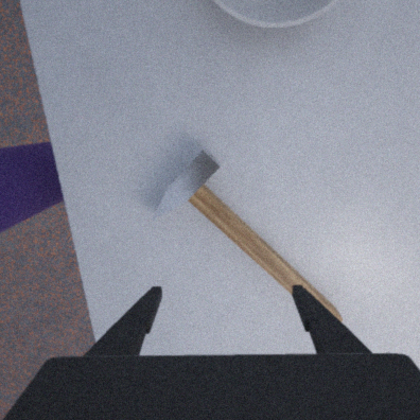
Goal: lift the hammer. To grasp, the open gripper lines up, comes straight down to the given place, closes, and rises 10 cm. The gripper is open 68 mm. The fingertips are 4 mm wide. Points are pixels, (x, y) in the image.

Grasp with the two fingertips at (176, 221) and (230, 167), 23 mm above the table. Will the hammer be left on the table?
Yes.
